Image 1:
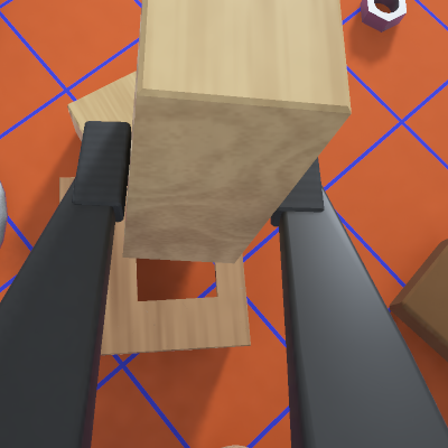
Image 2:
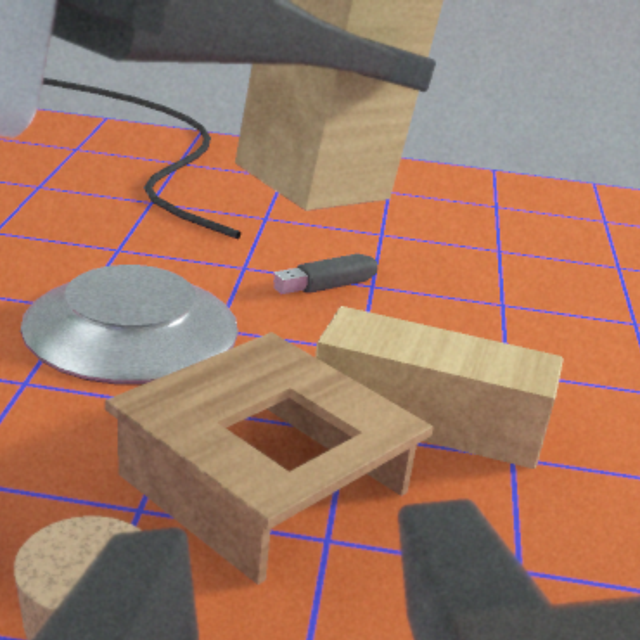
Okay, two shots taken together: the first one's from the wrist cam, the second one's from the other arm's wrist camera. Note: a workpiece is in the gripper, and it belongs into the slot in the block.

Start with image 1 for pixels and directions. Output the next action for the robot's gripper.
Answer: Tilt the workpiece's back end 4.2° left and 5.1° down in the image, pivoting on its tip. Roll it 5.3° counterclockwise, as seen from its back end. Shift the workpiece 1.2 mm right. Then slide it straight in.

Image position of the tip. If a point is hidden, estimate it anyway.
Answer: (180, 208)

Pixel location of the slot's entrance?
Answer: (175, 259)

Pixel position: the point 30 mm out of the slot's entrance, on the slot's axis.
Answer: (178, 243)

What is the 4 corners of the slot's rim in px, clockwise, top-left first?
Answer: (134, 222), (211, 218), (217, 296), (137, 301)

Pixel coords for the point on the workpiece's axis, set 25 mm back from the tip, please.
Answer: (192, 171)

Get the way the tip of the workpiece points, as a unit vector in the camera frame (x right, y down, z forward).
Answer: [-0.13, 0.39, 0.91]

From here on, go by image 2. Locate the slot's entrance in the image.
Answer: (289, 427)

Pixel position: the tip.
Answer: (312, 183)

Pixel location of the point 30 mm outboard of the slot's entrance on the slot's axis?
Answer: (298, 339)

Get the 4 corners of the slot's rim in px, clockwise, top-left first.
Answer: (216, 422), (290, 387), (362, 432), (289, 472)

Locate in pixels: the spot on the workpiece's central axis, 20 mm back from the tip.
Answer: (329, 106)

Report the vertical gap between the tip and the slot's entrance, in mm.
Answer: 75.3

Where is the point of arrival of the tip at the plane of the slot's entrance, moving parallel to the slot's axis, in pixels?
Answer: (288, 425)

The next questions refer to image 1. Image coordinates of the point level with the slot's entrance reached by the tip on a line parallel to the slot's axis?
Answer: (172, 258)

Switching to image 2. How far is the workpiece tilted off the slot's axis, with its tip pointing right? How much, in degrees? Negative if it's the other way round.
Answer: -6.6

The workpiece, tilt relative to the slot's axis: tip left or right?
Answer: Left
